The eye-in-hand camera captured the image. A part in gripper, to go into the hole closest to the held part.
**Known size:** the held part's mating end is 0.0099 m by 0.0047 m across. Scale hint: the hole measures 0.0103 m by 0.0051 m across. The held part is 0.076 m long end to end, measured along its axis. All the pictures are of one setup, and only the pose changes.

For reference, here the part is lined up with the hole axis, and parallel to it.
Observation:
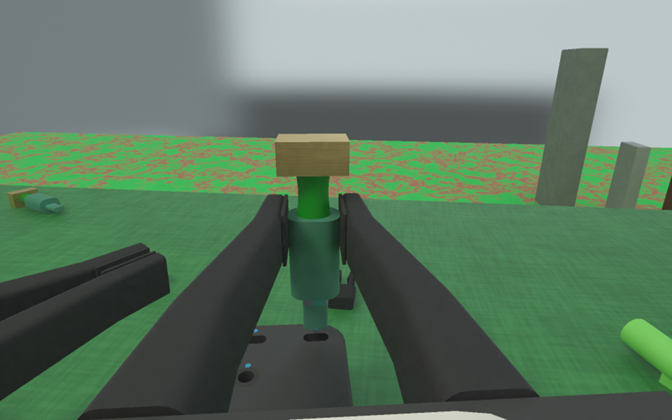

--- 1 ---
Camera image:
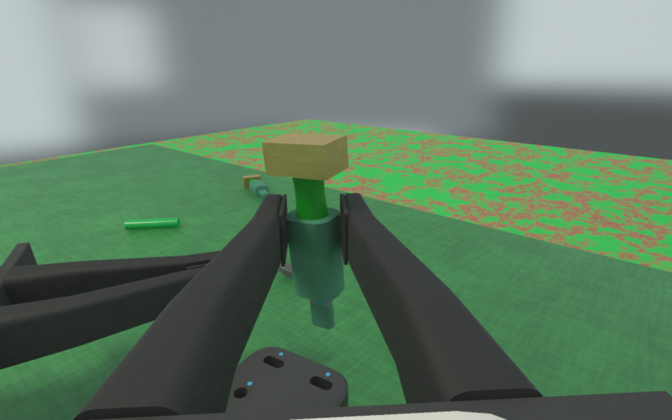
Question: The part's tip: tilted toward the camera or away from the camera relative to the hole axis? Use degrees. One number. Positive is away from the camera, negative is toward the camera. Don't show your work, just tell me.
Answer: 1
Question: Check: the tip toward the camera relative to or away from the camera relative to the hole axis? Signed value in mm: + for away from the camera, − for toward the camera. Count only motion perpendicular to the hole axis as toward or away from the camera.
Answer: 5.8
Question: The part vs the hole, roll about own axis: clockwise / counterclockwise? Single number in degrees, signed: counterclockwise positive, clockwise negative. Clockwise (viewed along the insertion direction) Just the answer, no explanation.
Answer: 2
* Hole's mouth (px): x=321, y=383
